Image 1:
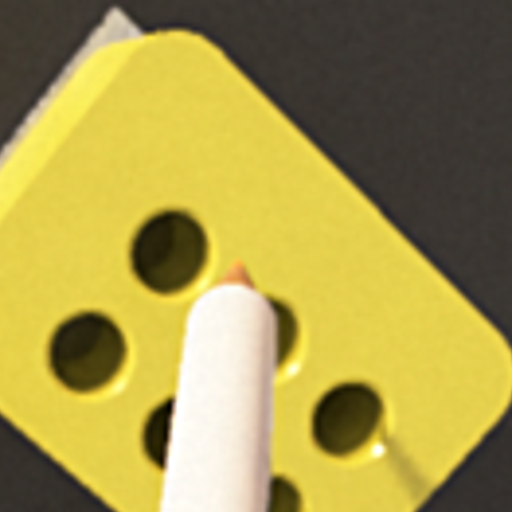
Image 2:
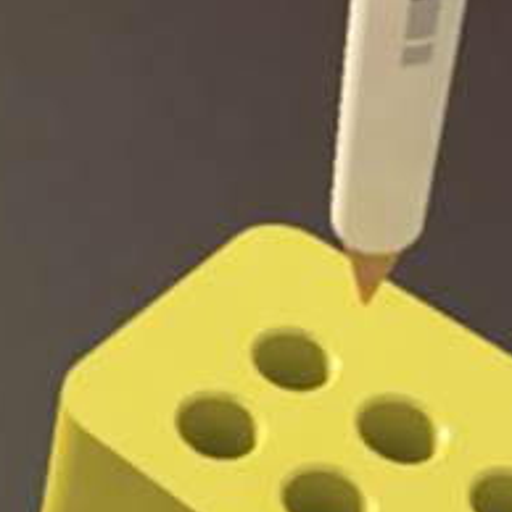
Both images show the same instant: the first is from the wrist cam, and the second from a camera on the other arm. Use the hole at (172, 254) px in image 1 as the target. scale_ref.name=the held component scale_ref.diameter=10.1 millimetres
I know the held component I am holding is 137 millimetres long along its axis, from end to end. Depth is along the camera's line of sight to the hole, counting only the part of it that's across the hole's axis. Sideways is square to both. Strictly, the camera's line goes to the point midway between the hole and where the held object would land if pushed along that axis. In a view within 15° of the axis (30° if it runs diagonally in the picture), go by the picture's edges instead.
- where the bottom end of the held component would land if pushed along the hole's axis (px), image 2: (343, 362)
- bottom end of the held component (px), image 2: (365, 302)
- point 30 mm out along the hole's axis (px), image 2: (347, 195)
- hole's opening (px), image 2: (294, 358)
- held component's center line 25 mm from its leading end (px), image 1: (231, 342)
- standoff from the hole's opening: 11.8 mm

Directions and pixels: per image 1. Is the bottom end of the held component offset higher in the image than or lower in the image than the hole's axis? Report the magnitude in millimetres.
0.1 mm lower
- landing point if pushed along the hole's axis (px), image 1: (221, 255)
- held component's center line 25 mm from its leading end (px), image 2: (379, 199)

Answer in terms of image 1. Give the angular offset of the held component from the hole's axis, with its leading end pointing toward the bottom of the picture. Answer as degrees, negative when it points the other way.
-14.6

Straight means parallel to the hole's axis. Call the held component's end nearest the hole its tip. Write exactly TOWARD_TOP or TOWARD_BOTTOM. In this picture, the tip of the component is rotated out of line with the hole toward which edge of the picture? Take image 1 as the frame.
TOWARD_TOP

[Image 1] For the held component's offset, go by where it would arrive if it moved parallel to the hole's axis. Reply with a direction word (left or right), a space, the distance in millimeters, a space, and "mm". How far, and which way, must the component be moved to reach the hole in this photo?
left 6.5 mm

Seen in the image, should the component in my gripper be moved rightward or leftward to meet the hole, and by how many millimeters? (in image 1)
Leftward, 6.5 mm
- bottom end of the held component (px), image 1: (238, 263)

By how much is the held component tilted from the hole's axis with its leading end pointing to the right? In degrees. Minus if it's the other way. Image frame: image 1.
11.6

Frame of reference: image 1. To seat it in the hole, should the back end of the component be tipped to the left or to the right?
right
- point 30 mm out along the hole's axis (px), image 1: (211, 277)

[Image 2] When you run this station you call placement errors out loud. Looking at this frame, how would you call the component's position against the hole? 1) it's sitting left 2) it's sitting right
2

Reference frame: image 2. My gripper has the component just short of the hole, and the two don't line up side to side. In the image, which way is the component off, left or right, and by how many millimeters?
Right, 6.1 mm
